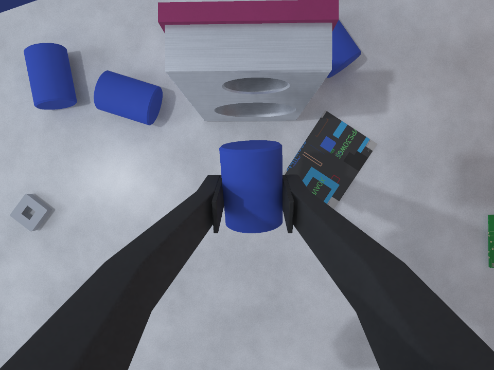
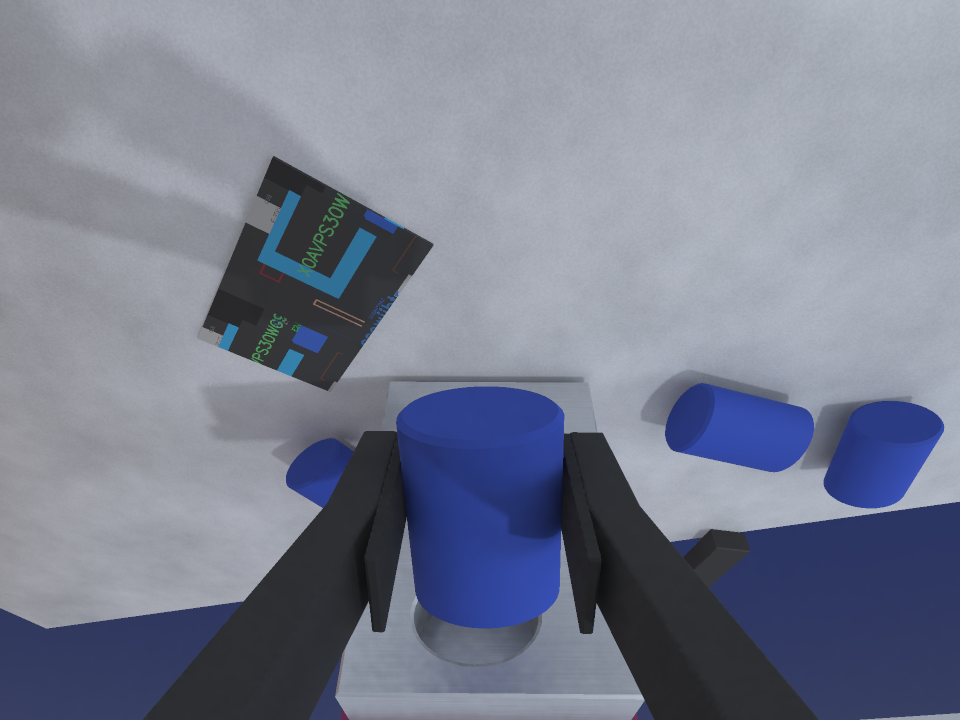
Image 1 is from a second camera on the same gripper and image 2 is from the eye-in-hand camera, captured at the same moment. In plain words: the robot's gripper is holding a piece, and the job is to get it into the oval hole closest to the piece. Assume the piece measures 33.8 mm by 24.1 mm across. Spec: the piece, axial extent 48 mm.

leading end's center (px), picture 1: (250, 144)
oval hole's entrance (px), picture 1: (255, 86)
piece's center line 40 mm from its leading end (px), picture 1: (253, 212)
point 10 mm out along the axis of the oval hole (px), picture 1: (255, 104)
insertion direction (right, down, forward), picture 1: [0.00, -1.00, -0.01]
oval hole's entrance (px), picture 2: (476, 613)
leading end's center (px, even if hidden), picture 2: (487, 588)
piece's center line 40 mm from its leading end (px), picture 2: (481, 443)
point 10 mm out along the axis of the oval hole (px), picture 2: (475, 598)
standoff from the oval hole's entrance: 33 mm
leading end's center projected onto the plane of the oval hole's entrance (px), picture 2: (486, 640)
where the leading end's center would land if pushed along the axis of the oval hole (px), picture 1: (250, 82)
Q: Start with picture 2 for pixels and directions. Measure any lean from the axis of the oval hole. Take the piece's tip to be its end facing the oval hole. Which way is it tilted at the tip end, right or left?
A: right
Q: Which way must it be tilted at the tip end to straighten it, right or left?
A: left
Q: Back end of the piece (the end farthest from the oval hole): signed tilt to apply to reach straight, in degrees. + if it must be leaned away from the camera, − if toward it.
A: -20.3°
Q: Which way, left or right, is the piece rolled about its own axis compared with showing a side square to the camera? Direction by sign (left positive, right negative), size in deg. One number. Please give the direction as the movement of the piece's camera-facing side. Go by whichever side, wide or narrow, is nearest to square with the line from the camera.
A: 2.1
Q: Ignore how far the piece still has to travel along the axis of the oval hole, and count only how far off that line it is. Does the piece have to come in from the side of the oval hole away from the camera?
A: No
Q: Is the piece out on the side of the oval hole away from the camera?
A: No
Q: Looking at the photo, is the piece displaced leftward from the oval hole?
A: No
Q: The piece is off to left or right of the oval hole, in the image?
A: Right
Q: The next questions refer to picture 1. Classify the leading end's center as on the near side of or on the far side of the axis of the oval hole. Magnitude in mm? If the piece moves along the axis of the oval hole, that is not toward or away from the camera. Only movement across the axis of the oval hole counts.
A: near side, 7 mm
